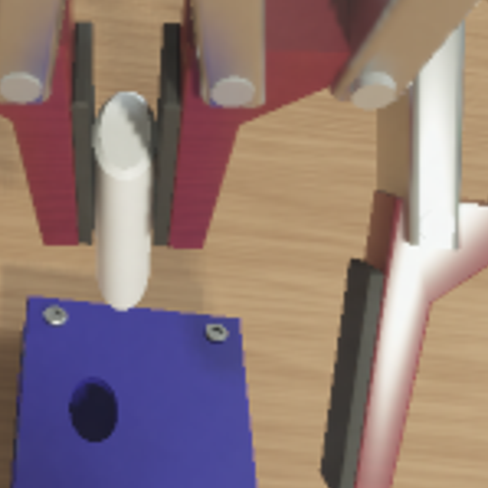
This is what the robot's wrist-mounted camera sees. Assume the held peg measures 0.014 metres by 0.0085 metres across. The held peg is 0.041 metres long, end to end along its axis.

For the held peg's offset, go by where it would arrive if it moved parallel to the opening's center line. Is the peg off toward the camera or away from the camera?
away from the camera
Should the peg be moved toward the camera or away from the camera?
toward the camera
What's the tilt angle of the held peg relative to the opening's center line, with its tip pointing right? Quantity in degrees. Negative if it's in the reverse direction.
+6
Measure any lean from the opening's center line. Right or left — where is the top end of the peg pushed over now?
It is pushed over to the left.
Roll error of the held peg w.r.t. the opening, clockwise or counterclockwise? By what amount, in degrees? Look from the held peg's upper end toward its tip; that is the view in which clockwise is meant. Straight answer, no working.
0 deg
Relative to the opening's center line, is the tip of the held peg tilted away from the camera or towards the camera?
Away
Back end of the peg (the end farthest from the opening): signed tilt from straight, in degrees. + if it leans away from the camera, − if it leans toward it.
-17°
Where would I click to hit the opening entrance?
(93, 408)
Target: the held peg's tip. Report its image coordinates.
(122, 273)
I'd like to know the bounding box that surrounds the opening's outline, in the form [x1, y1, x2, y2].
[69, 376, 118, 442]
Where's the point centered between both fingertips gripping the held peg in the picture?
(123, 208)
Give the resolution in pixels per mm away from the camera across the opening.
4.5
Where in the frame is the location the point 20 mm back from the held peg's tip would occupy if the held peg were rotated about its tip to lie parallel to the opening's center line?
(144, 184)
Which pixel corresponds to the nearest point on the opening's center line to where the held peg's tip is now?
(121, 301)
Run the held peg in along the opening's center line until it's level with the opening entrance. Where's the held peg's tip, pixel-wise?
(95, 381)
